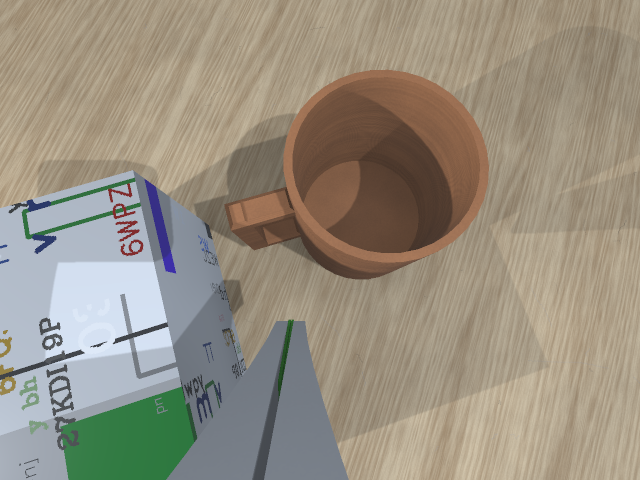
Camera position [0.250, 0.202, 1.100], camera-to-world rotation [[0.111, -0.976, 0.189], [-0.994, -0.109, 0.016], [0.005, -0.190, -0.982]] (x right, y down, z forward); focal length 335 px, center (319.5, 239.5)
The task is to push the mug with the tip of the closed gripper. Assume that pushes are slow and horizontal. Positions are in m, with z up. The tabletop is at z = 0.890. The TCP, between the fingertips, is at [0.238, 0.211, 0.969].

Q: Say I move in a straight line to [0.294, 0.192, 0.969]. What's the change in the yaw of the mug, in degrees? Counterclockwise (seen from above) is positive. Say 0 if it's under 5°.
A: 0

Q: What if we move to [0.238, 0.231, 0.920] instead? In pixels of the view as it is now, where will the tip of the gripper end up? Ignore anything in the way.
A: [261, 321]

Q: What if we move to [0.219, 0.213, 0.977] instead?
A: [278, 393]

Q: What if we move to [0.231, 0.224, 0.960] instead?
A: [258, 346]

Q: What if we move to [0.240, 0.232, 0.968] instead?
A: [237, 322]

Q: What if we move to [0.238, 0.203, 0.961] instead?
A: [311, 335]

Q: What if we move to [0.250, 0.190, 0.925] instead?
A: [342, 308]

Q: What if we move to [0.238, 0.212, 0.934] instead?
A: [294, 327]
